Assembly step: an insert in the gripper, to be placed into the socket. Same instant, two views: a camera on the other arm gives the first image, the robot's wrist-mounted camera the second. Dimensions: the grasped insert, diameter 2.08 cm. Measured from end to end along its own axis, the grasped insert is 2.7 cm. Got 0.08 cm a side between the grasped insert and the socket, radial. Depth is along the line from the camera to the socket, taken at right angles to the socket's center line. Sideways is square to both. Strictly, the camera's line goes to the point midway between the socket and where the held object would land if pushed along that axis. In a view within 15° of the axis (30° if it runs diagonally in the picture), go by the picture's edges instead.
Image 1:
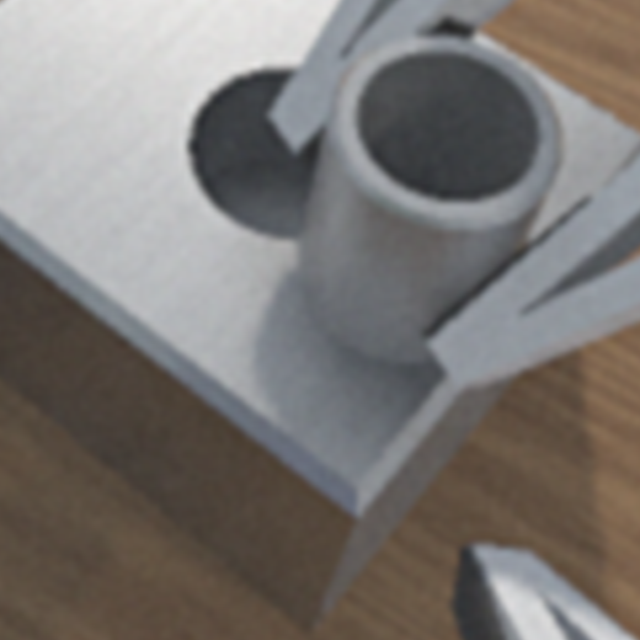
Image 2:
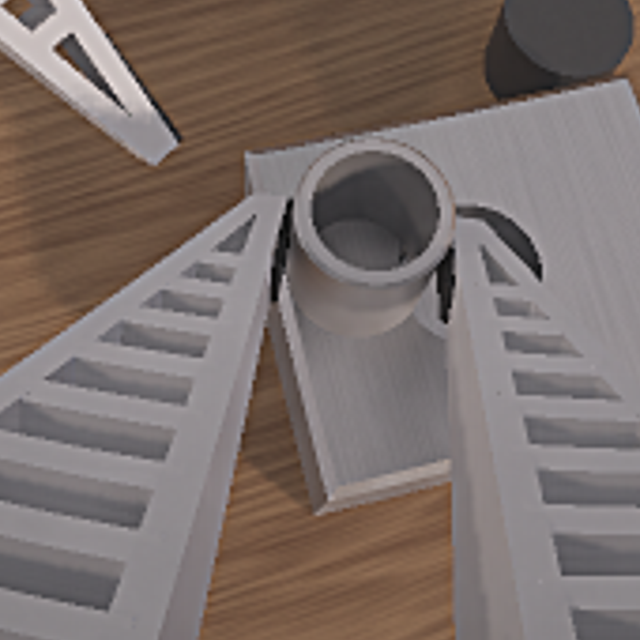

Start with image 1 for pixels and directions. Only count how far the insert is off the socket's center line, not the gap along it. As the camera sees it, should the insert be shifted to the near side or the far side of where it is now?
the far side
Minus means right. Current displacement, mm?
-13.7 mm
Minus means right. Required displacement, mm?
13.7 mm
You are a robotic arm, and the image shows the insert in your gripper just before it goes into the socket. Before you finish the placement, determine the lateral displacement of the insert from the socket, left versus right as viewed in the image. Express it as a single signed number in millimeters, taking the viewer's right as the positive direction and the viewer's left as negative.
+13.7 mm
